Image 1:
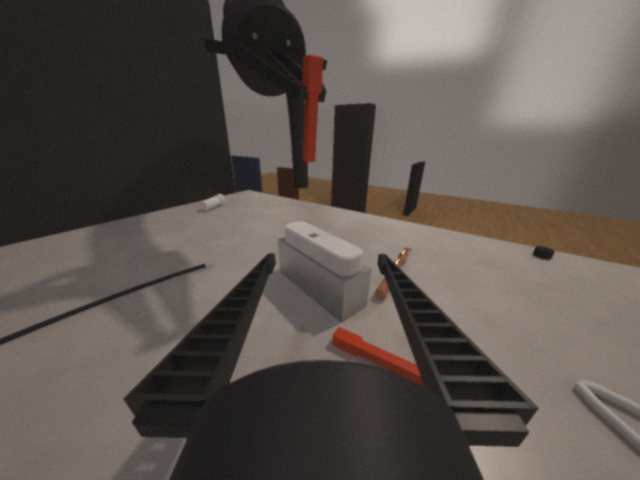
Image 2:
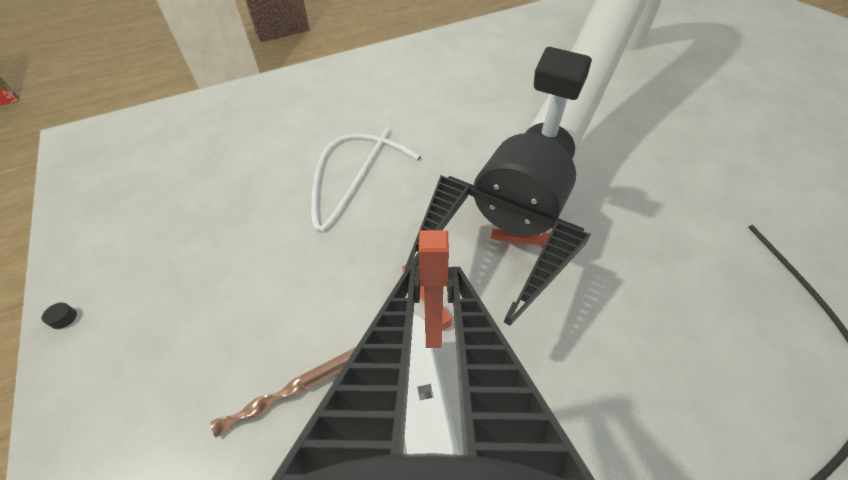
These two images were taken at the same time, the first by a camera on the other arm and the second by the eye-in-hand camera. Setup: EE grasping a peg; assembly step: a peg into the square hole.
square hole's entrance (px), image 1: (313, 235)
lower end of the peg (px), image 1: (309, 161)
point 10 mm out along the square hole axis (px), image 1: (313, 226)
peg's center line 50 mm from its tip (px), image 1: (311, 94)
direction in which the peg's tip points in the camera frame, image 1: [-0.06, 0.87, 0.49]
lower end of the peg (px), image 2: (433, 340)
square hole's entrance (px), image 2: (425, 391)
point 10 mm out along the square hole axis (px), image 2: (425, 386)
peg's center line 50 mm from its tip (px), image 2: (433, 278)
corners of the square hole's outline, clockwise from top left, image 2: (417, 386), (430, 383), (433, 397), (419, 400)
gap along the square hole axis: 72 mm
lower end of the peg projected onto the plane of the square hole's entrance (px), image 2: (432, 389)
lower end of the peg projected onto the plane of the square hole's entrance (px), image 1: (309, 236)

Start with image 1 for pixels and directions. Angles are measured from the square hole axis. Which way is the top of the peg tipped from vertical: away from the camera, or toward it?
toward

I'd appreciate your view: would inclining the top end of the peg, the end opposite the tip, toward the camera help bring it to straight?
No

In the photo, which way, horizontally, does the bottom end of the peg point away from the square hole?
Left

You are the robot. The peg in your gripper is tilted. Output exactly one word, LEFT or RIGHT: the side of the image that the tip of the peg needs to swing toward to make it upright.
RIGHT

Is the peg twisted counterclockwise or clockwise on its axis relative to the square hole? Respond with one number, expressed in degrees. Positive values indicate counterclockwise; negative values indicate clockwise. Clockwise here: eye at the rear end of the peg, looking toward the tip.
-12

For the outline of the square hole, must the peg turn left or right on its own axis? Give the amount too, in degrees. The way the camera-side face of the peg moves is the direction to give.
right, 12°

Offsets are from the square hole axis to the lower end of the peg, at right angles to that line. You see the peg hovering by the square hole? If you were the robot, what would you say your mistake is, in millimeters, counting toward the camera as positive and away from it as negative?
+3 mm

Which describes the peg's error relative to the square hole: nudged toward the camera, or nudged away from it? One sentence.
It's nudged toward the camera.

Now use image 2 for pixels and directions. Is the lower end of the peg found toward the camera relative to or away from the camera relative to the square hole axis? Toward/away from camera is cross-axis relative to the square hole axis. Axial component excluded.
away
